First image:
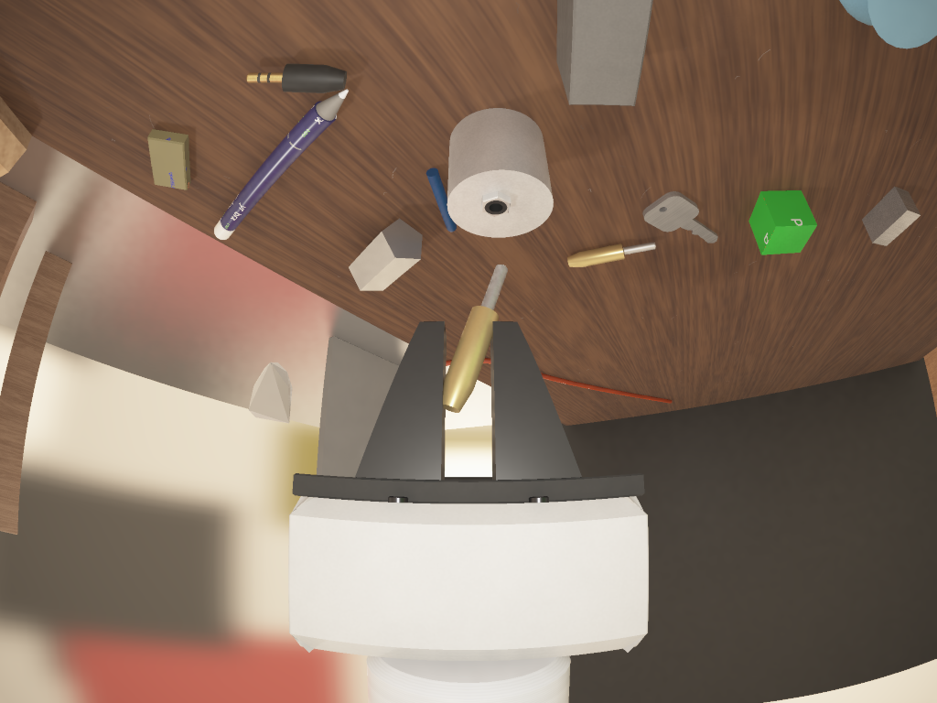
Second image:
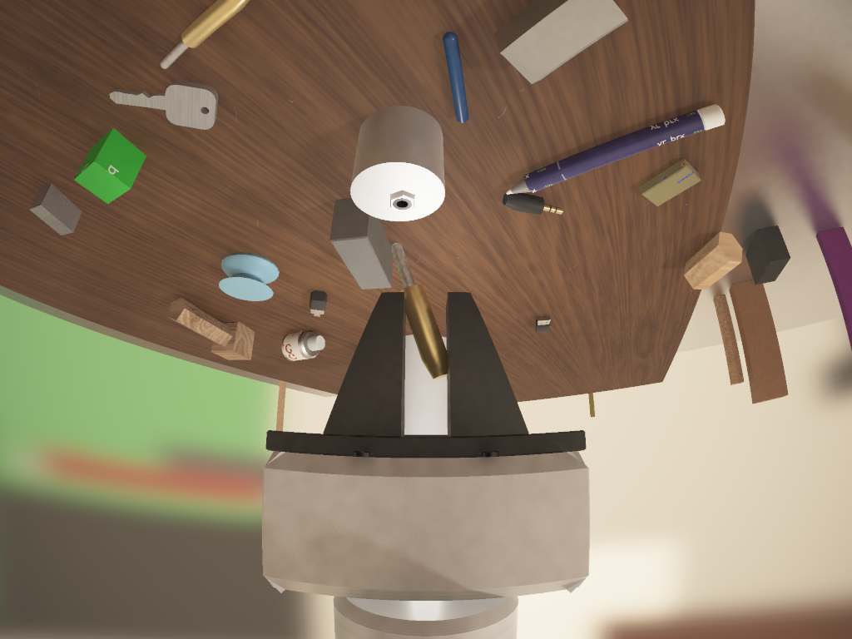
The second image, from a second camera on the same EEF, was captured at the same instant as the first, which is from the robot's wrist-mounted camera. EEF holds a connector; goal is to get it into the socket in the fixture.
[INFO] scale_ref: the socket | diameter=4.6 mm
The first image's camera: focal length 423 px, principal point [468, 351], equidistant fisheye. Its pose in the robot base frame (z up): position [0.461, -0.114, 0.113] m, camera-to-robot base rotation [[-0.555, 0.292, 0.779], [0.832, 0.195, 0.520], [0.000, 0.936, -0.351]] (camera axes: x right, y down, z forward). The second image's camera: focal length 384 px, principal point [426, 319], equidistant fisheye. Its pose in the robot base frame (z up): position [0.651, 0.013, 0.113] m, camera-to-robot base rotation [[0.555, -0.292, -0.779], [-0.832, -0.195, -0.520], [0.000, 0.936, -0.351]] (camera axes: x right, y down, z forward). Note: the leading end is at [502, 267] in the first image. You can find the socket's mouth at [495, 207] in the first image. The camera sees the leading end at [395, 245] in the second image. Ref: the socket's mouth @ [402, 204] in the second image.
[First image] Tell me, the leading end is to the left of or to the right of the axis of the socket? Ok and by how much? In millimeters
1.2 mm right
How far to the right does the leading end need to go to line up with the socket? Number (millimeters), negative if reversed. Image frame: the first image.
-1.2
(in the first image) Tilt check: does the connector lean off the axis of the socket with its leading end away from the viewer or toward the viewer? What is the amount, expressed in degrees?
5.3° away
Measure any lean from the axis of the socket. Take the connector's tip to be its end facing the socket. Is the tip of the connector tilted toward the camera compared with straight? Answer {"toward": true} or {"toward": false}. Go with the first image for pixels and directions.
{"toward": false}
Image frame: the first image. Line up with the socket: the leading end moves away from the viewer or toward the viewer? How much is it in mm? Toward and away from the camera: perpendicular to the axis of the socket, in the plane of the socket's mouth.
4.0 mm toward
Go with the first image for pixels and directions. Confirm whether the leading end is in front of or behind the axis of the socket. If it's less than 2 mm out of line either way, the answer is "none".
Behind
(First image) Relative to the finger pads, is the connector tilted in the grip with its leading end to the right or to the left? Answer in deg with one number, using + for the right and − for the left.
+18.7
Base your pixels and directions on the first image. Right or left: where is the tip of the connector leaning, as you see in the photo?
right
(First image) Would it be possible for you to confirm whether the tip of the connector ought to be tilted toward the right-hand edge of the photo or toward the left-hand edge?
It ought to be tilted toward the left-hand edge.
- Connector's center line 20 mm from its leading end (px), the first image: [482, 319]
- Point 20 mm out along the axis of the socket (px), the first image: [498, 257]
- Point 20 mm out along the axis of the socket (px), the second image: [400, 247]
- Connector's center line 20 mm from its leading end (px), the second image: [413, 295]
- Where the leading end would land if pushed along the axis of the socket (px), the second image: [397, 198]
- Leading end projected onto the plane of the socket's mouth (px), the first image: [499, 215]
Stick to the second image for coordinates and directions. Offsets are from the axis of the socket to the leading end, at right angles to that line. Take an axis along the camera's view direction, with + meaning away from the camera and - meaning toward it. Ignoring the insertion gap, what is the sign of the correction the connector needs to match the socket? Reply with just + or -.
+
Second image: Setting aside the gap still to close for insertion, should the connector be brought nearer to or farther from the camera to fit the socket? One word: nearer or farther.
farther
